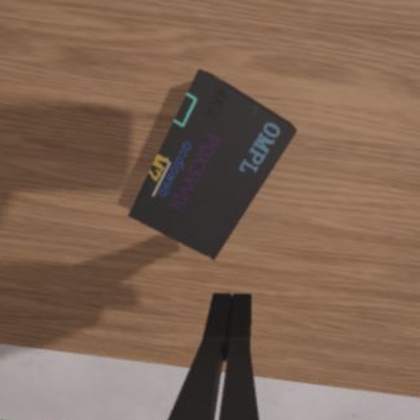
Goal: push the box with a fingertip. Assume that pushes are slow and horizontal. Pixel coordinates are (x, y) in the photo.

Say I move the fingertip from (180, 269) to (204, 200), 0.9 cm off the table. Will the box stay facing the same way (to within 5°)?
Yes.
